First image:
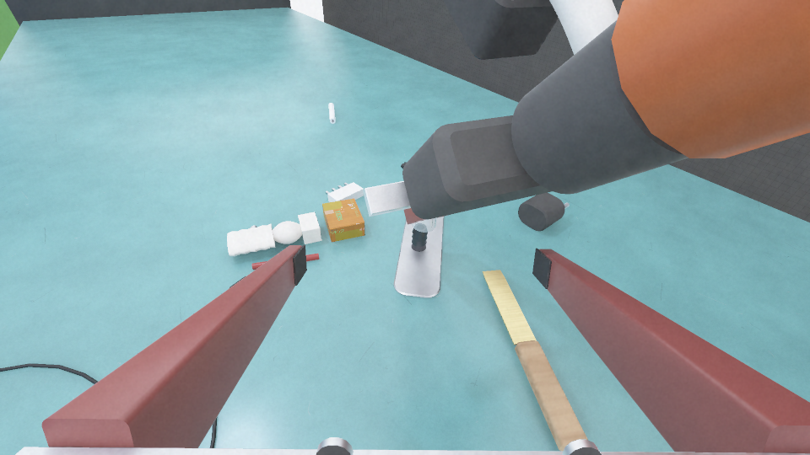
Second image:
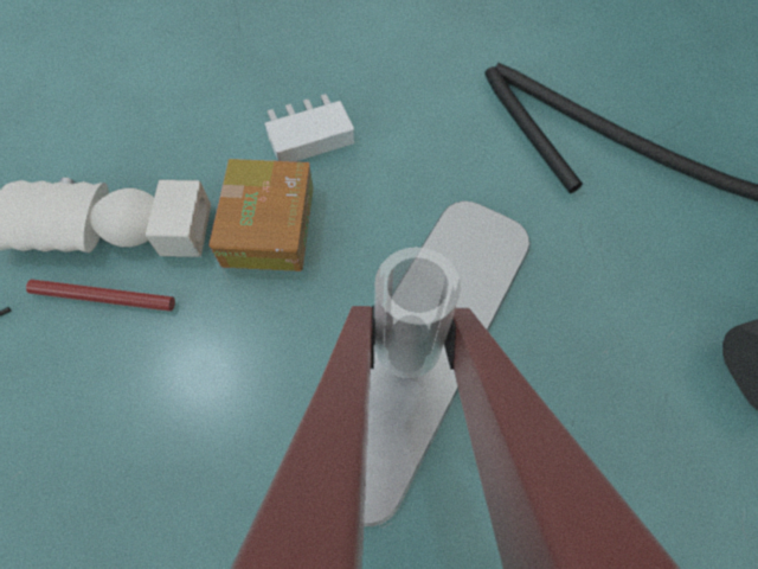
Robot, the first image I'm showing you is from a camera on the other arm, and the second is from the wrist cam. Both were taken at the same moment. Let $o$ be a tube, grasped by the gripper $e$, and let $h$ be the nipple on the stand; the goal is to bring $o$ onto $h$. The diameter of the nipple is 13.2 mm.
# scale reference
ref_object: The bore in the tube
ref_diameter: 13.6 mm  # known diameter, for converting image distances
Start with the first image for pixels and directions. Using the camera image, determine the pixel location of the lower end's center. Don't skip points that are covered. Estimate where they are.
x=423, y=225
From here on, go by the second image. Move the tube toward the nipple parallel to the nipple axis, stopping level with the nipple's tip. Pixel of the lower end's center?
x=406, y=356
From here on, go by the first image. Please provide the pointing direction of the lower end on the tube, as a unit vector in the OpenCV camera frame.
[-0.04, 0.77, 0.64]
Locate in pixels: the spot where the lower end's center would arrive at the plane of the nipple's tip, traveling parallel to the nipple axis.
x=423, y=233
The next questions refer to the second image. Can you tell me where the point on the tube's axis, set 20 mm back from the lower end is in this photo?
x=412, y=319
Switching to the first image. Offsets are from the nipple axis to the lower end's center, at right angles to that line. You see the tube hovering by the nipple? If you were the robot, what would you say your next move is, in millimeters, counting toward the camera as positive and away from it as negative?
-8.2 mm
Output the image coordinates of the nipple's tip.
x=420, y=227
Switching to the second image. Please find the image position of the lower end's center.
x=408, y=346
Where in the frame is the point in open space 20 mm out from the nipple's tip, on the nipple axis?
x=415, y=303
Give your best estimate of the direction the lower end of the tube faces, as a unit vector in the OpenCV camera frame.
[-0.02, 0.45, 0.89]
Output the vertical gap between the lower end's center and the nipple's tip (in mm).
9.2
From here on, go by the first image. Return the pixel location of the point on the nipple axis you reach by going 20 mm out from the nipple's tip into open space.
x=422, y=207
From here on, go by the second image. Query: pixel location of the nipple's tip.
x=411, y=330
